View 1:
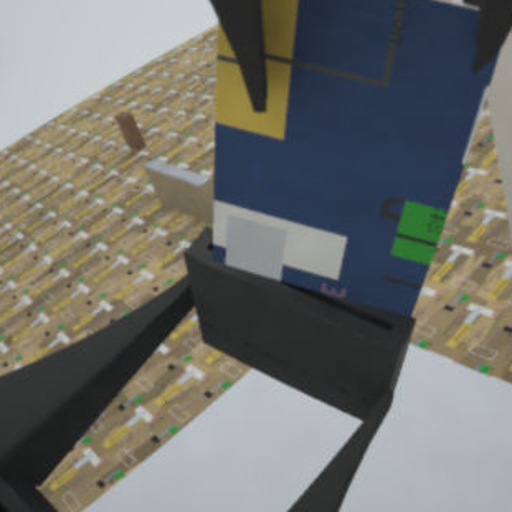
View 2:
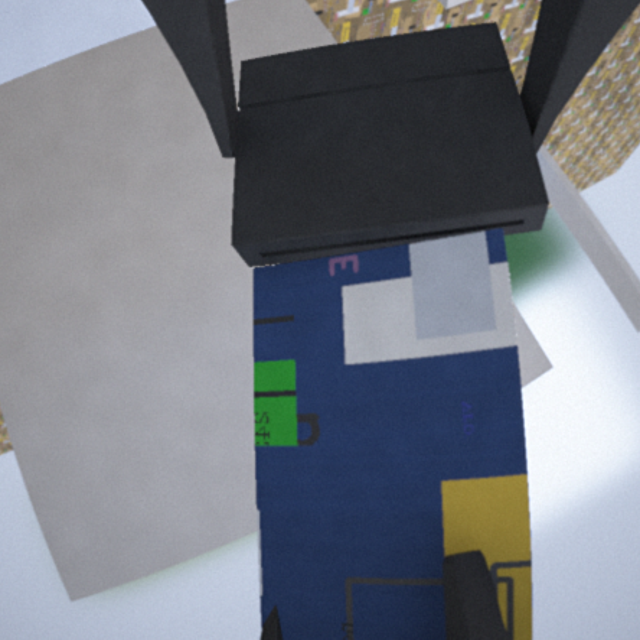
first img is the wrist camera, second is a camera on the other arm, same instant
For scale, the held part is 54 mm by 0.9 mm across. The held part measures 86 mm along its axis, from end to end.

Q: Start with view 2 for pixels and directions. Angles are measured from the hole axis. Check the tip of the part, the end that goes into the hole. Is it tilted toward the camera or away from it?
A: Toward the camera
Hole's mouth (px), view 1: (296, 285)
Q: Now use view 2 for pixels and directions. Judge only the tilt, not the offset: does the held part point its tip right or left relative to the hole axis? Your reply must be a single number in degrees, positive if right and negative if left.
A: 1
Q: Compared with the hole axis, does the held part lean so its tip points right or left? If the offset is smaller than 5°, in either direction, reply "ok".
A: ok
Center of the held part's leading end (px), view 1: (310, 288)
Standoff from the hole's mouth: 1.9 mm
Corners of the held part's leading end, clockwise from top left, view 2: (258, 266), (495, 228), (496, 230), (260, 267)
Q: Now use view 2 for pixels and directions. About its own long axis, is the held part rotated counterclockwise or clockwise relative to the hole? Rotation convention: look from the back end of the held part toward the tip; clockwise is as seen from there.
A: Counterclockwise
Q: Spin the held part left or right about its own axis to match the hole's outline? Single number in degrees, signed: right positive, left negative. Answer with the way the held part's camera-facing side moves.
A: 12
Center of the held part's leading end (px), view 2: (370, 250)
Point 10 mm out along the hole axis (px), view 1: (296, 264)
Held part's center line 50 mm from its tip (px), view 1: (336, 138)
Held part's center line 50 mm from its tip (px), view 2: (383, 502)
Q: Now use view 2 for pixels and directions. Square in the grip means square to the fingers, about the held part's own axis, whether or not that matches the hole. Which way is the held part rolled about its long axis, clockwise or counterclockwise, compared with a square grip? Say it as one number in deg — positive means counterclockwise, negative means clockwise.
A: -17
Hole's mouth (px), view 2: (391, 239)
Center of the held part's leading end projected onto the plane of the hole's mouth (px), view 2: (370, 241)
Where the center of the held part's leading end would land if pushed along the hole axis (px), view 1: (310, 292)
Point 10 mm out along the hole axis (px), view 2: (395, 284)
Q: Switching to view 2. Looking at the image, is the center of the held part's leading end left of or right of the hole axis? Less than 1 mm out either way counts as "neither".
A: Left
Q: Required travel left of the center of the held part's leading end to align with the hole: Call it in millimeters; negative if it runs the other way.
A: -4.4
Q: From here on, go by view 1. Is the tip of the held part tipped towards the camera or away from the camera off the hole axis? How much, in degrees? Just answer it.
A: Towards, 6°
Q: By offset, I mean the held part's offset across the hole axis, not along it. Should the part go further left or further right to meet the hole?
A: left
